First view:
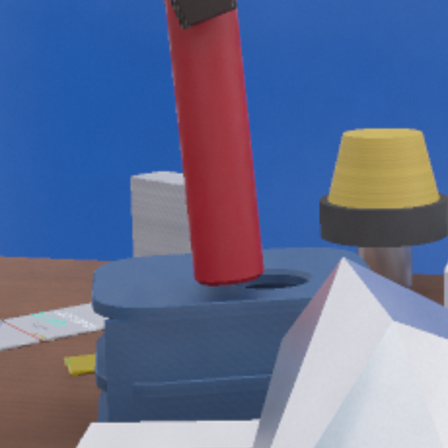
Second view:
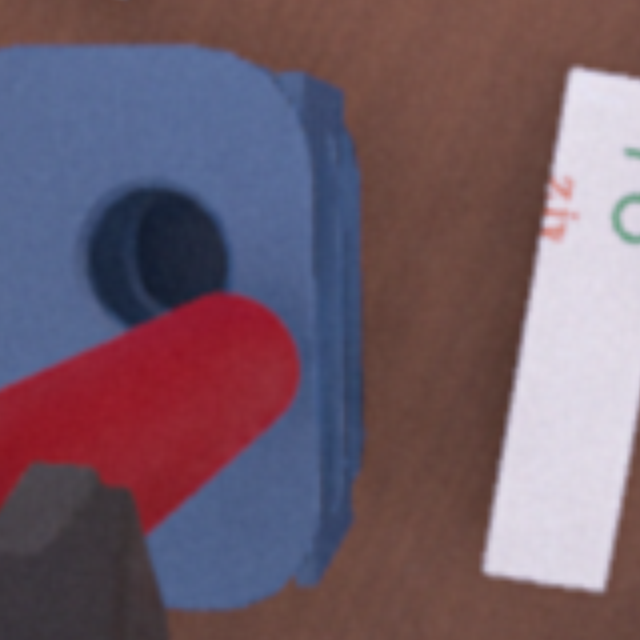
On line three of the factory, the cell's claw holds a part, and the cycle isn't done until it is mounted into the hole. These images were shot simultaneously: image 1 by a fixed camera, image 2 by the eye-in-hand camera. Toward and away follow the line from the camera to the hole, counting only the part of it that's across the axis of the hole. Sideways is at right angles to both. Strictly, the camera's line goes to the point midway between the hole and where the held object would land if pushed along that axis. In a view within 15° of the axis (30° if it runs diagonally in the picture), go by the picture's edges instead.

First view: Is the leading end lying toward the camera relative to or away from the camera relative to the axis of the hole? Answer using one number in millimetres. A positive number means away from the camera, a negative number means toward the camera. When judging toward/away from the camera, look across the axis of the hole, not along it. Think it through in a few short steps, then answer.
The first view: leading end at [229, 279], hole at [271, 278]
The second view: leading end at [234, 362], hole at [152, 264]
Let g be the gap along the axis, d the offset away from the first view's camera, and s the offset to the right in the first view
s ≈ -11.6 mm
In the first view it looks 0.1 mm out along the axis: 0.97 g + 0.23 d = 0.1
In the second view it looks -8.0 mm out along the axis: 0.33 g + 0.9 d - 0.28 s = -8.0
Solving: g = 3.4 mm, d = -13.7 mm
Answer: -13.7
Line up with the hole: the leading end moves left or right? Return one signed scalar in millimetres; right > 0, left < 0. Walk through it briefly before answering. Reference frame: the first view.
Leading end at [229, 279], hole at [271, 278]
Gap along the axis ≈ 3.5 mm
Pushed straight in, it lands at [230, 292]
Its miss has a component of 41.0 px left
Scale that way ≈ 3.53 px/mm
Offset = 41.0 / 3.53 = 11.6 mm
Answer: +11.6
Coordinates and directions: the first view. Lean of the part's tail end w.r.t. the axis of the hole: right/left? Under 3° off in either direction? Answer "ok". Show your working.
Leading end at [229, 279]
50 mm back along its center line: [211, 101]
If it were straight, that would be at [224, 100]
The difference has a component of 13.5 px left
At about 3.66 px/mm, that's 13.5 / 3.66 = 3.7 mm
Its tail end leans asin(3.7 / 50) = 4° that way, so its leading end points right
Answer: left
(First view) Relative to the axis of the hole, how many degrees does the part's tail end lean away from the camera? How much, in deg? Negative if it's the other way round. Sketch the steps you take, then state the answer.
If it were straight, the part would be seen about 76° from end-on
It's seen about 80° from end-on
Its tail end leans 80 - 76 = 4° away from the camera, so its leading end points toward the camera
Answer: +4
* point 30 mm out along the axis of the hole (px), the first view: [268, 176]
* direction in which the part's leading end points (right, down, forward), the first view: [0.10, 0.99, 0.06]
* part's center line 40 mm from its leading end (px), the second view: [113, 440]
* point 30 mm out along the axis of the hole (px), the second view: [70, 280]
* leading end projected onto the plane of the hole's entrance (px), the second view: [240, 358]
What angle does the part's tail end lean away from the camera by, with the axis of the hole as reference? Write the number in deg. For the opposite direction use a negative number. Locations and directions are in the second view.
+5
